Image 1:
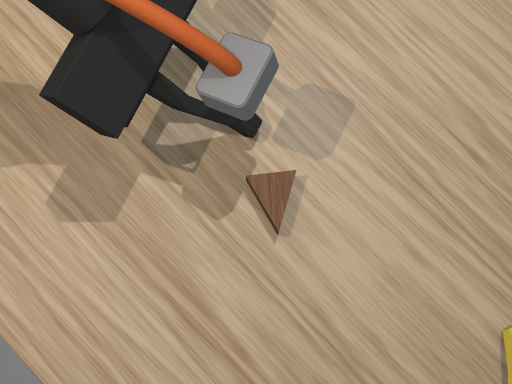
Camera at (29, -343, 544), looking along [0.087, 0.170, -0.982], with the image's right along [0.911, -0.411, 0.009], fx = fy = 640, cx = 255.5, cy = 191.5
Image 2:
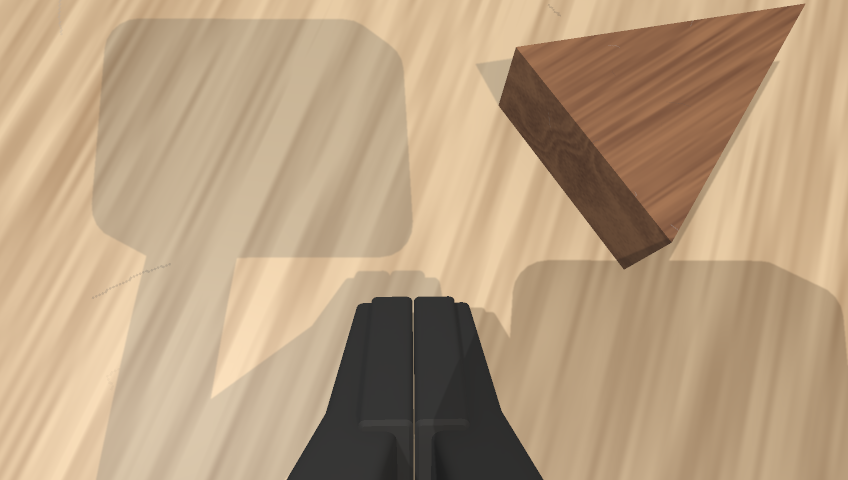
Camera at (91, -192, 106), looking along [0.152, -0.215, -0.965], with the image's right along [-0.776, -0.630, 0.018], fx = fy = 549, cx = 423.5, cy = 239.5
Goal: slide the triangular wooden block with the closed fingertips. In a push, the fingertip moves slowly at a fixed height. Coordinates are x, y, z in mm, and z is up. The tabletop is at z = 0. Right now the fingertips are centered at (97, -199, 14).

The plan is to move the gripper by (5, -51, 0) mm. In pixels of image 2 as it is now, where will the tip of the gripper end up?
(564, 104)

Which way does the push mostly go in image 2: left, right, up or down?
up

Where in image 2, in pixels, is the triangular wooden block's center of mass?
(642, 120)

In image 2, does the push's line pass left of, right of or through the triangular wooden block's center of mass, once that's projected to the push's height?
Left of it

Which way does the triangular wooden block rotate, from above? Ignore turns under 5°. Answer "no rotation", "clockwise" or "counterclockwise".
clockwise

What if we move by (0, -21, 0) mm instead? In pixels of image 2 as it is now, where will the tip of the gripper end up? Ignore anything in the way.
(488, 240)

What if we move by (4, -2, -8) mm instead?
(404, 315)

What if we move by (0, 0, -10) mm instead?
(413, 338)

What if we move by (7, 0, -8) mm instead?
(384, 313)
